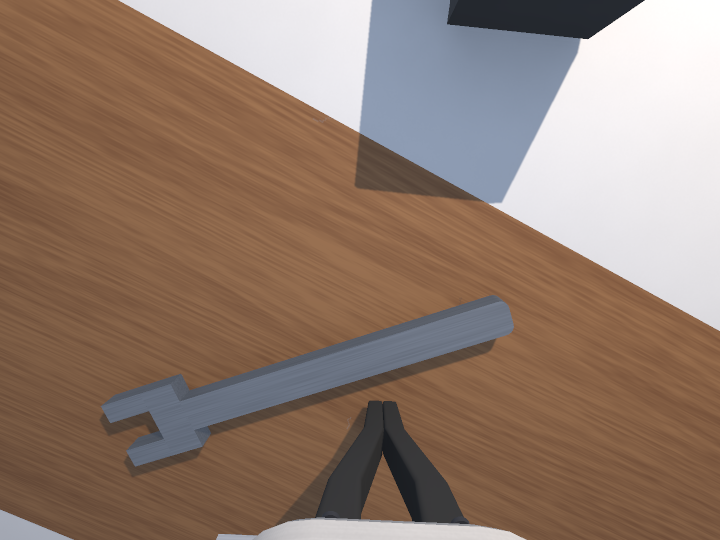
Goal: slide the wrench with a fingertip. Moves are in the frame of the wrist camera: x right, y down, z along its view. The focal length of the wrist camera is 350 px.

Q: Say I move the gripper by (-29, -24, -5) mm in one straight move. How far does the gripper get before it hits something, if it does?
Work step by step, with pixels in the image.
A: Path of the gripper's tip: (381, 414) to (318, 366)
Height above the table: 5 mm to 5 mm
After 16 mm, a finger hits the wrench at (340, 385).
Answer: About 16 mm

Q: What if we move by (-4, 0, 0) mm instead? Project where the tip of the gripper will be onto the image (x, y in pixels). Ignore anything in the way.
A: (373, 414)
